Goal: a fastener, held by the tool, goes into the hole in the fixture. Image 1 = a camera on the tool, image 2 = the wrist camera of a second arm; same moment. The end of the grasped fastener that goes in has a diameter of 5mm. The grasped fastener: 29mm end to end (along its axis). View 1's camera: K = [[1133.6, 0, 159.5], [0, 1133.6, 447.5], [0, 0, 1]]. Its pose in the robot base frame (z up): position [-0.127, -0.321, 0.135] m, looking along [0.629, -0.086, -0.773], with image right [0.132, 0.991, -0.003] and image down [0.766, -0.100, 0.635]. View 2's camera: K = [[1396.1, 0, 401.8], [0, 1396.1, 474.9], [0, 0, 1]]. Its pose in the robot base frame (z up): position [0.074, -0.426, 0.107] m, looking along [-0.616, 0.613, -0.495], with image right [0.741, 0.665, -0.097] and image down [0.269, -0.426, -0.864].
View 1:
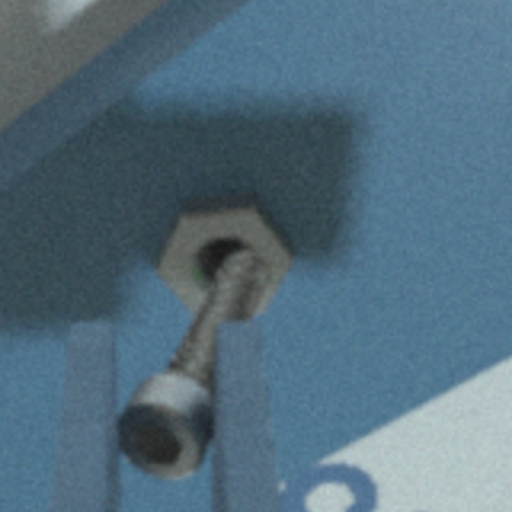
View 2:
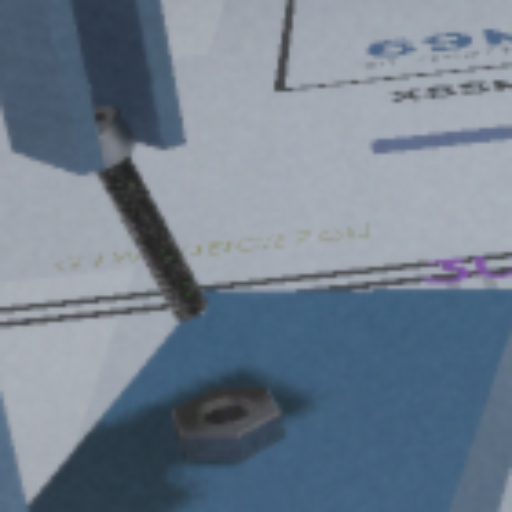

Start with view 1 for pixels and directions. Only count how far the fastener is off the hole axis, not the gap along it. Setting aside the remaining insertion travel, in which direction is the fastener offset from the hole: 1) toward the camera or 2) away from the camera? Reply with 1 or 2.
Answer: 1
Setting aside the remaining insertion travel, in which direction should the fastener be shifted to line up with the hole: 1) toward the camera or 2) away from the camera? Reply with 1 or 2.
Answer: 2
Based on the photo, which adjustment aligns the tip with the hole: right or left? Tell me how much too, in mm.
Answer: 2.3 mm left
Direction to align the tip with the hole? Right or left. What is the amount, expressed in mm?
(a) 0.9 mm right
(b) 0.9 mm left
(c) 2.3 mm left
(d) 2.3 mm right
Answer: c
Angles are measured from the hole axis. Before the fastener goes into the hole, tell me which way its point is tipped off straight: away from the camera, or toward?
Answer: Away
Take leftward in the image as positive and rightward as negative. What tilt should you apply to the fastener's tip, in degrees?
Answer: 17°
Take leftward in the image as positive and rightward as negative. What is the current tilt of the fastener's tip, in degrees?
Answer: -17°
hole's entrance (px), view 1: (225,267)
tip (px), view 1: (247,271)
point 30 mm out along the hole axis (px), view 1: (239,435)
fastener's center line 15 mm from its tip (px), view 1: (206,351)
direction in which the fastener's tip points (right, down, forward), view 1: [0.31, -0.60, 0.74]
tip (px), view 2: (192,310)
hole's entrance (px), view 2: (225,410)
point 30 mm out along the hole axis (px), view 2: (186,195)
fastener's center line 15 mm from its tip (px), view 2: (142,218)
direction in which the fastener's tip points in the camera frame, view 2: [0.33, 0.71, 0.62]
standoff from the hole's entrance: 12.2 mm
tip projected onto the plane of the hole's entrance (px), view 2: (207,392)
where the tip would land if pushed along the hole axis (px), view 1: (241,213)
